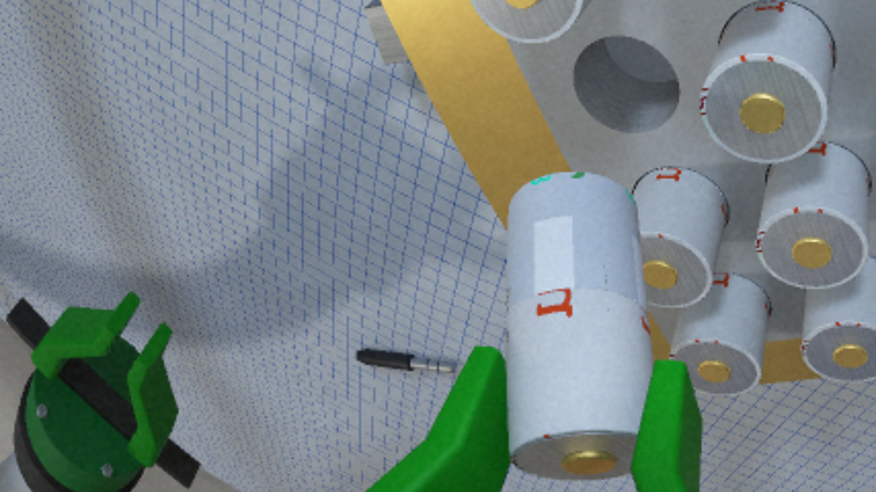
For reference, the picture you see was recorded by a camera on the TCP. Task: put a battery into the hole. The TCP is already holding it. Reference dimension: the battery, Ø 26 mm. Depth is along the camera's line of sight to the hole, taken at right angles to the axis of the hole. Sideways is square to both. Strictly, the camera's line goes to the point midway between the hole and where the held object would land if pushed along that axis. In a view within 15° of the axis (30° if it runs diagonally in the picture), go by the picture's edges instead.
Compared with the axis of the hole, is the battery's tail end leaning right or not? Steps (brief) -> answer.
Tip at (573, 213)
50 mm back along its center line: (588, 459)
If it were straight, that would be at (484, 424)
The difference has a component of 112.2 px right
At about 6.33 px/mm, that's 112.2 / 6.33 = 17.7 mm
Its tail end leans asin(17.7 / 50) = 21° that way, so its tip points left
=> yes
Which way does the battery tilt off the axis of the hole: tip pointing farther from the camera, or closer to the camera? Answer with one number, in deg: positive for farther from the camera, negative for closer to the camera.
-4
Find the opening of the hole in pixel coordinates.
(625, 86)
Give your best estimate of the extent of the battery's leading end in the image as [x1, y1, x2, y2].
[509, 170, 637, 250]
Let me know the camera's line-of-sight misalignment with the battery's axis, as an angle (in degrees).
53
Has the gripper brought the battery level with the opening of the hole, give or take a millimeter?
no
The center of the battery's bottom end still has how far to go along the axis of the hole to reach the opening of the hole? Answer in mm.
44.0 mm
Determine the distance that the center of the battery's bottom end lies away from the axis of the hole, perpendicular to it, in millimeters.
2.7
